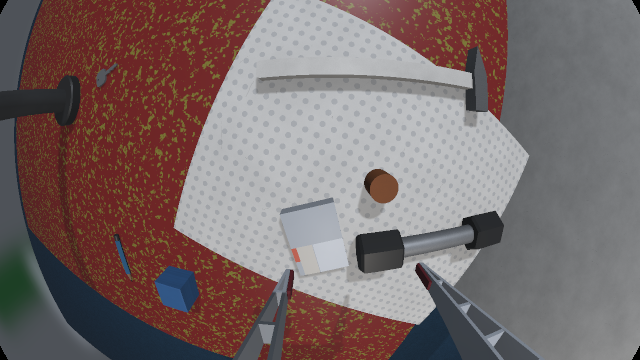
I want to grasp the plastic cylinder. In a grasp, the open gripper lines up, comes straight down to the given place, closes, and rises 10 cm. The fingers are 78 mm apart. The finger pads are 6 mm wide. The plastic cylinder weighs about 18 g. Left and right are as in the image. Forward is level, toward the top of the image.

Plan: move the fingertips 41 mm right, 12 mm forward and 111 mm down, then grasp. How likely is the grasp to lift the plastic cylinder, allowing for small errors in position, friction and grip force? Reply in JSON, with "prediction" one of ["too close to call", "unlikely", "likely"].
{"prediction": "unlikely"}
